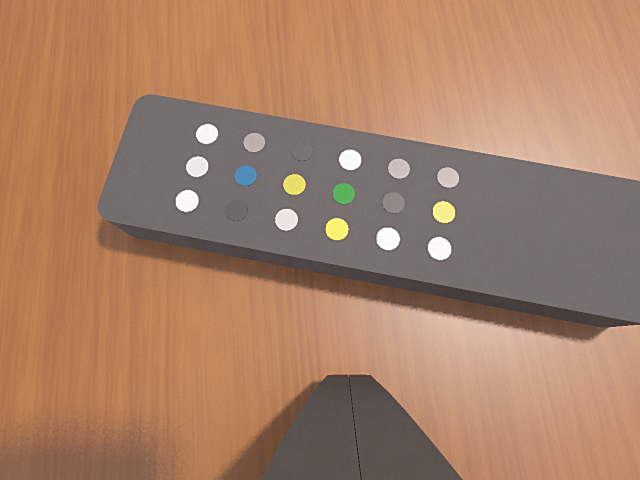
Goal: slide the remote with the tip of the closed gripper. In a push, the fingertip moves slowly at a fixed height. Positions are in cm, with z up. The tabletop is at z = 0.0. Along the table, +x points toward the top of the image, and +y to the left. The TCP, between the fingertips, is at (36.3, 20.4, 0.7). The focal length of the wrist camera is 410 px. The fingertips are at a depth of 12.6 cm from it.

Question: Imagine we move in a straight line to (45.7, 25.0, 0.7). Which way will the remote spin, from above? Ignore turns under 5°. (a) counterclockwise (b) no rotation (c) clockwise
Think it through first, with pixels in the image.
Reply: The push goes from (348, 379) to (217, 110).
In the image, it goes mostly up.
The center of mass is at (376, 210).
The push's line passes left of the center of mass.
Pushing up, left of the center of mass, turns it clockwise.
Answer: c

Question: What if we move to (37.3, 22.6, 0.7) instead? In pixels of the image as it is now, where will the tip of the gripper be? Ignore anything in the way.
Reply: (277, 345)
